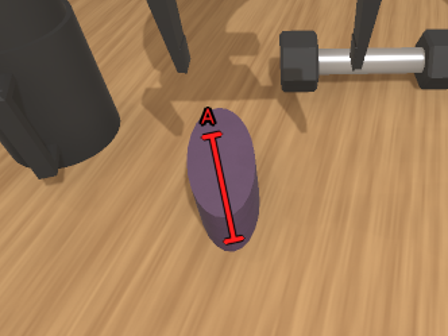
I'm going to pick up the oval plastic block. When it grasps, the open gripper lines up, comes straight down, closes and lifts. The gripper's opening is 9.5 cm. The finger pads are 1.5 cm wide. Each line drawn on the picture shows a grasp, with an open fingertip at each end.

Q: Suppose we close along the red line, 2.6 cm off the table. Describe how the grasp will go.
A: A finger hits the oval plastic block on the way in.
